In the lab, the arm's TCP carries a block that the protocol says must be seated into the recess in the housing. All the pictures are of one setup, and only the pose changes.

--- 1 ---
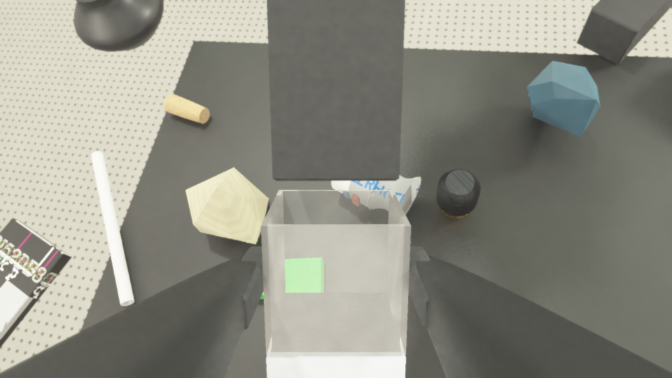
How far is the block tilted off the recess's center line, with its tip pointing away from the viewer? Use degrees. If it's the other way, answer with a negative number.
0
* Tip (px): [336, 169]
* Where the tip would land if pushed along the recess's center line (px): [336, 205]

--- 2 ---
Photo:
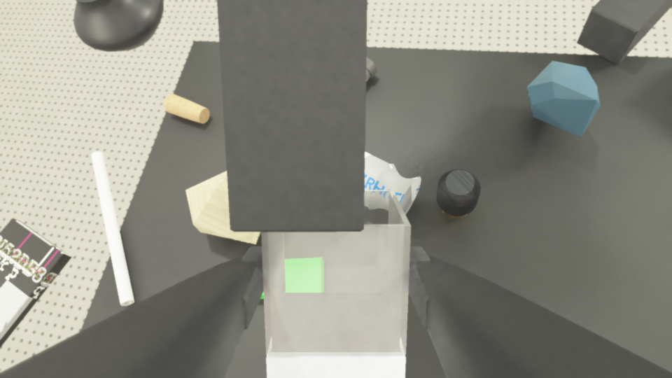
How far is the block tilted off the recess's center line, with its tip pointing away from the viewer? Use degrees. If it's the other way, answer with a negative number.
0
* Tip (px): [301, 213]
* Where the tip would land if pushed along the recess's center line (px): [301, 214]

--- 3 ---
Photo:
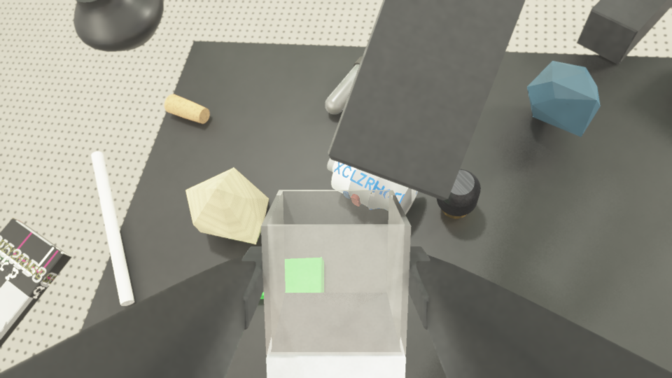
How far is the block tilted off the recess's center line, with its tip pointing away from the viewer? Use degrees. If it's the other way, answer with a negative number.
-10
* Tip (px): [379, 175]
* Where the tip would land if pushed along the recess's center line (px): [379, 206]

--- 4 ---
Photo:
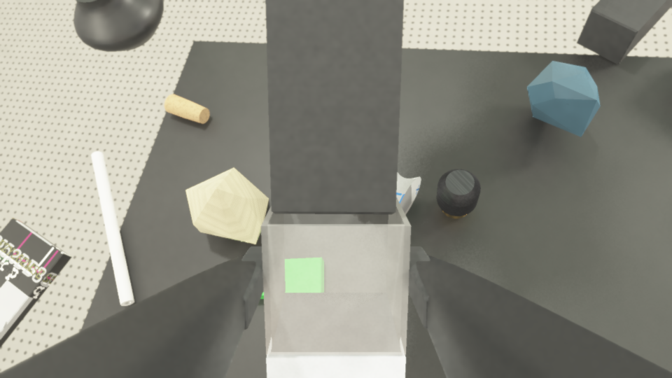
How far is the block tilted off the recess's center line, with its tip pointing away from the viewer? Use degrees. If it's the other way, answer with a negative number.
0
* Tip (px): [333, 199]
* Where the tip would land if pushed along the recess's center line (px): [333, 205]

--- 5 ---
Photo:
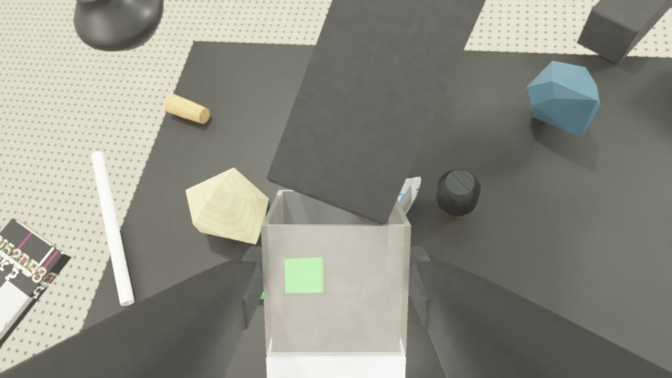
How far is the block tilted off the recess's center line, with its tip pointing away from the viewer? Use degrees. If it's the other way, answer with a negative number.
1
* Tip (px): [327, 188]
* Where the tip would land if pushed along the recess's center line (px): [327, 208]

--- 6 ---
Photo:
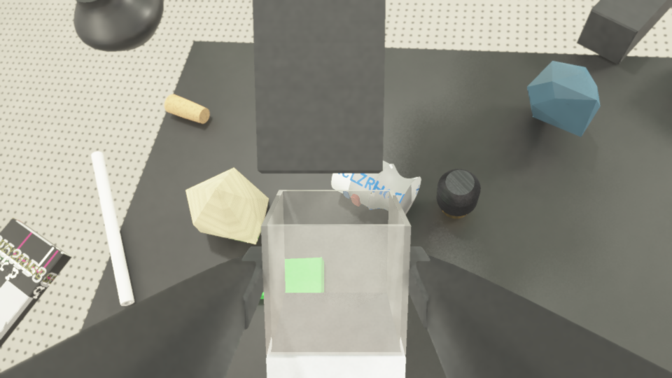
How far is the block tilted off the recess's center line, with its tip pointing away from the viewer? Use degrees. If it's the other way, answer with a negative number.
-4
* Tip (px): [322, 166]
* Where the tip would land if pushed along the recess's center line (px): [322, 203]

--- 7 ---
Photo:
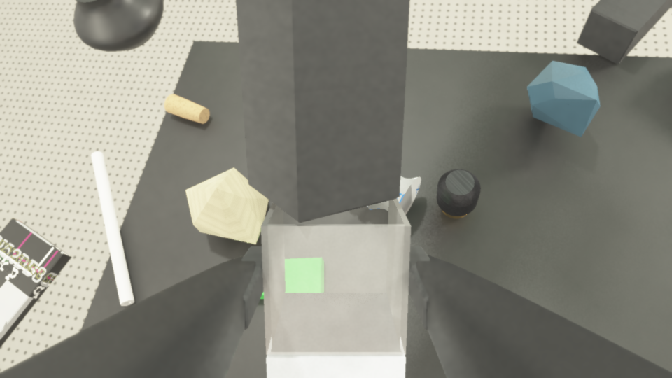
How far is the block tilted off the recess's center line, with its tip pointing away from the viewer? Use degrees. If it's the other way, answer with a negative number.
7
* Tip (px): [321, 193]
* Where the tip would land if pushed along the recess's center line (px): [321, 205]

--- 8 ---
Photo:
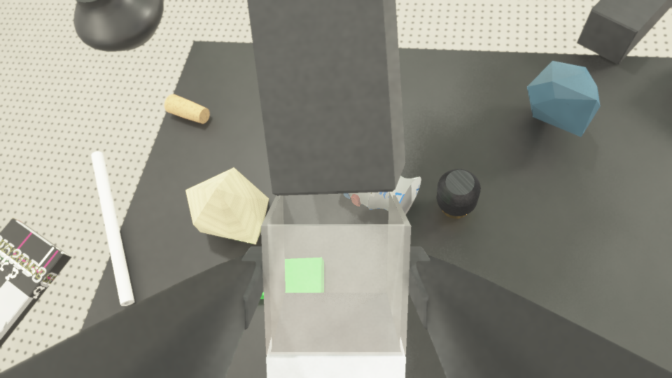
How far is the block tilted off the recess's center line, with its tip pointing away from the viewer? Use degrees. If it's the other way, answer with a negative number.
0
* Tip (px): [344, 179]
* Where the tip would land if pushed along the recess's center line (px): [344, 206]
